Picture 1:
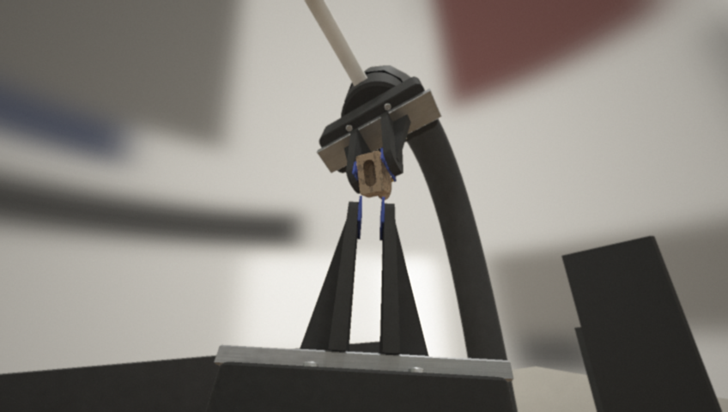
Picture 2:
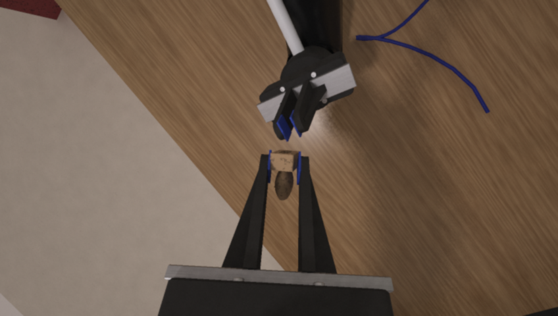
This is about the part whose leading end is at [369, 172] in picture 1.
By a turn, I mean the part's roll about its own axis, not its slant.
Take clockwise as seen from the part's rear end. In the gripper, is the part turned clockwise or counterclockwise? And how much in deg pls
counterclockwise, 13°

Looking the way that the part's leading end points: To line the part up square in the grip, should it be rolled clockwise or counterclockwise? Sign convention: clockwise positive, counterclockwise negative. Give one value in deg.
+13
